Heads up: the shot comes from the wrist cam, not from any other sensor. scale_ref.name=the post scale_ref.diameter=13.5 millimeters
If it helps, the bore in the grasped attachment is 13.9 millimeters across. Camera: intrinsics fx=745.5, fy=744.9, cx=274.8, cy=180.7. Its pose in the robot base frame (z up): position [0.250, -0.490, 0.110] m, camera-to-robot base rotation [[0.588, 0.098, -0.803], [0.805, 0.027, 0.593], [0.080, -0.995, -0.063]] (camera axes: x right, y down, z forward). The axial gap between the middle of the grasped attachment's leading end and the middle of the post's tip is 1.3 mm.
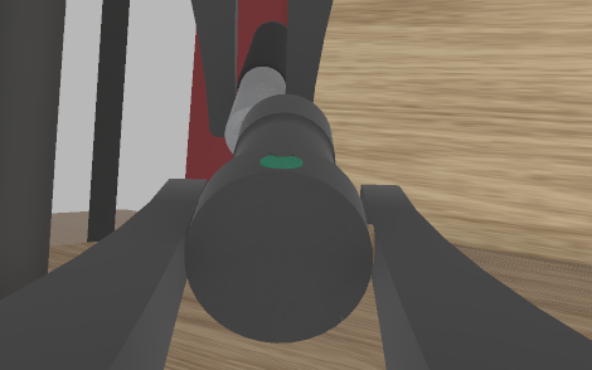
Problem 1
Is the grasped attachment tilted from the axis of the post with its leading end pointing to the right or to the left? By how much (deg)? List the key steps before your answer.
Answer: Leading end at (285, 139)
50 mm back along its center line: (280, 223)
If it were straight, that would be at (280, 226)
The difference has a component of 0.6 px to the left
At about 6.13 px/mm, that's 0.6 / 6.13 = 0.1 mm
Its tail end leans asin(0.1 / 50) = 0° that way
Final answer: 0°

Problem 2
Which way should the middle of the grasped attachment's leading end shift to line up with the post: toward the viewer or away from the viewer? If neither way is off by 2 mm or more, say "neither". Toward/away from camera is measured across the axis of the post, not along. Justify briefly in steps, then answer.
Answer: Leading end at (285, 139), post at (253, 137)
Gap along the axis ≈ 1.3 mm
Pushed straight on, it lands at (285, 137)
Its miss has a component of 4.0 px toward the viewer
Scale that way ≈ 4.21 px/mm
Offset = 4.0 / 4.21 = 1.0 mm
Final answer: neither

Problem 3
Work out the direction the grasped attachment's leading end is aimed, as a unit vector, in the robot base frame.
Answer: [-0.77, 0.57, 0.27]

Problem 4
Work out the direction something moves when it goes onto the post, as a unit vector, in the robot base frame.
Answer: [-0.77, 0.57, 0.28]

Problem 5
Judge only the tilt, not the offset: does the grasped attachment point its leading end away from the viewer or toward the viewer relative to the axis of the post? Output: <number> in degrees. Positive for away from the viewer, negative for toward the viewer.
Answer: 1

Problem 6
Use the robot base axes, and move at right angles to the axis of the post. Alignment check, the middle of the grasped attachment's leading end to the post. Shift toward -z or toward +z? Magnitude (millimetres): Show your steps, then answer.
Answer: Move to the right ≈ -7.2 mm, along [0.58, 0.81, -0.05]
Move away from the viewer ≈ 1.0 mm, along [-0.25, 0.13, -0.96]
z: -7.2 × -0.05 + 1.0 × -0.96 = -0.6 mm
Final answer: -z, 0.6 mm
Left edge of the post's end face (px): (232, 134)
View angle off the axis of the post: 17°
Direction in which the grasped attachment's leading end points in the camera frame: [0.03, -0.33, 0.94]
